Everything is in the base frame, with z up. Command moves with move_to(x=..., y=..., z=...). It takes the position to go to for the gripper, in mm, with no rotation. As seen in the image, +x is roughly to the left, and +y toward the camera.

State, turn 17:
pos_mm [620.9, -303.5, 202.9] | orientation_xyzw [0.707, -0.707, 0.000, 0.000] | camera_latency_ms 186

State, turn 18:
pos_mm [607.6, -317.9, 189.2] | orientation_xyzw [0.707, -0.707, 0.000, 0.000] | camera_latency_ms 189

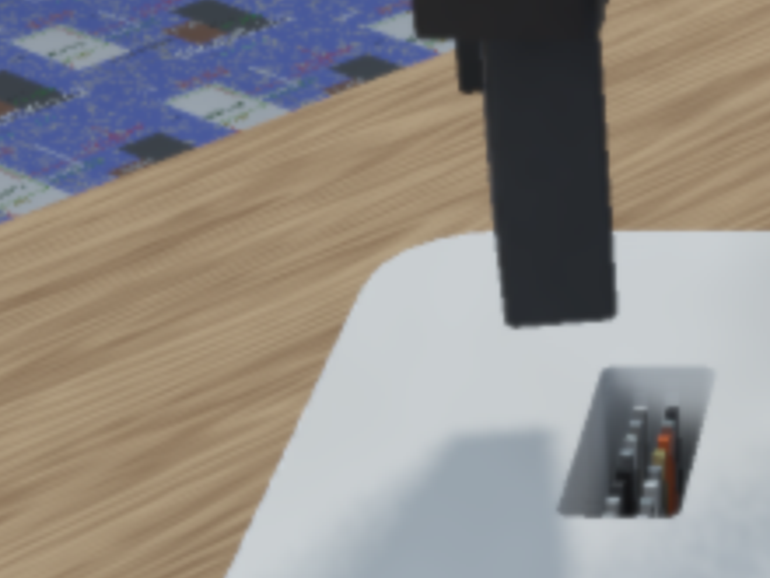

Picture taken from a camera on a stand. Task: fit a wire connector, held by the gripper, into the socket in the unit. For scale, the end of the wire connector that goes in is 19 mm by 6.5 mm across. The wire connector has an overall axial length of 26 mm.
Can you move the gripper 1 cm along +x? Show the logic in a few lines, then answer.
Now at [607.6, -317.9, 189.2]
Move by [10.0, 0.0, 0.0]
x: 607.6 + 10.0 = 617.6
y: -317.9 + 0.0 = -317.9
z: 189.2 + 0.0 = 189.2
So: move_to(x=617.6, y=-317.9, z=189.2)
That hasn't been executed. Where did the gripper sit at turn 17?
[620.9, -303.5, 202.9]
